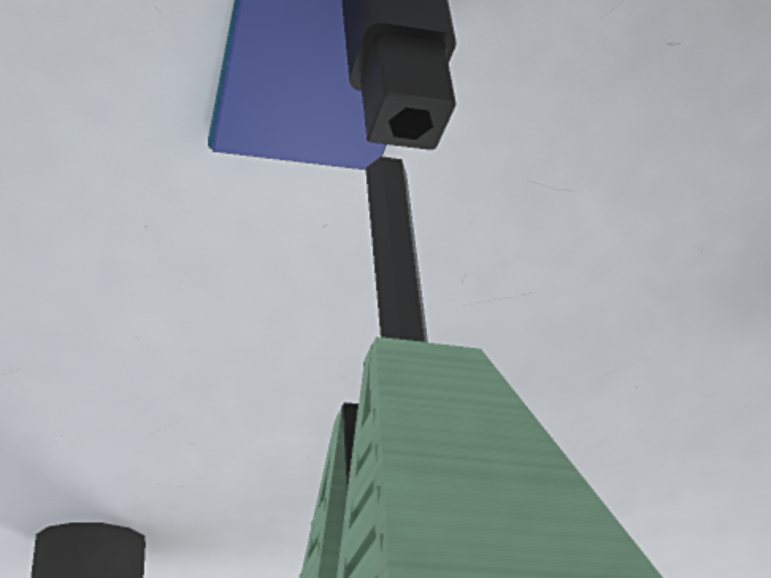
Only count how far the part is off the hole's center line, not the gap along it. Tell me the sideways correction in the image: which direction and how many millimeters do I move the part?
Right, 5.1 mm

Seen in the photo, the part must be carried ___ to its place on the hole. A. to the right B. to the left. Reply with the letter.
A

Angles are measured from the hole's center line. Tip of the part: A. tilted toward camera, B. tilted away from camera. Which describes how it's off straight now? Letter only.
B

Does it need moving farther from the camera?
Yes.

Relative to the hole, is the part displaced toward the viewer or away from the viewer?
Toward the viewer
